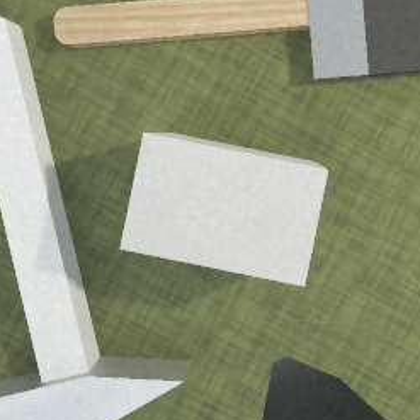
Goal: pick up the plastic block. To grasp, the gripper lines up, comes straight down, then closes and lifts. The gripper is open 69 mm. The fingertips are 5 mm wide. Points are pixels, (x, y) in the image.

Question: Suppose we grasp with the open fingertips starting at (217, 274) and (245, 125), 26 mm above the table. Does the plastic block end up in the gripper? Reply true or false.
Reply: true
